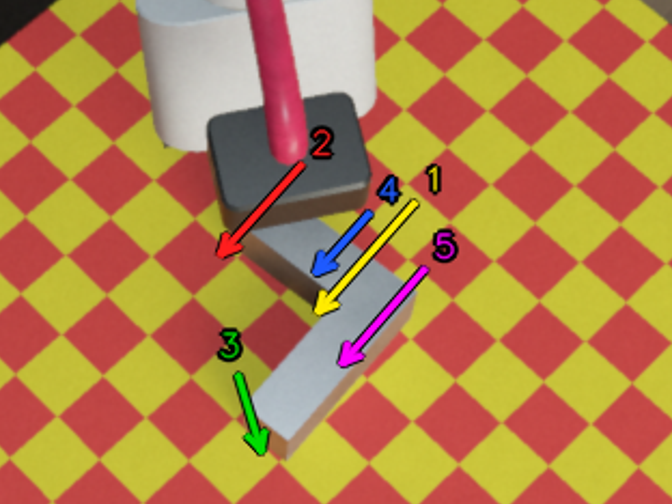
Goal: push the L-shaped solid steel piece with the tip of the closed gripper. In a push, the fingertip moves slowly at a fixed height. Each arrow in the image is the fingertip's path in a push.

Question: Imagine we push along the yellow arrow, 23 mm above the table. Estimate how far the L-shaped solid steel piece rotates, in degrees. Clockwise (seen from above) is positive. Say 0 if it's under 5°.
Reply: 0
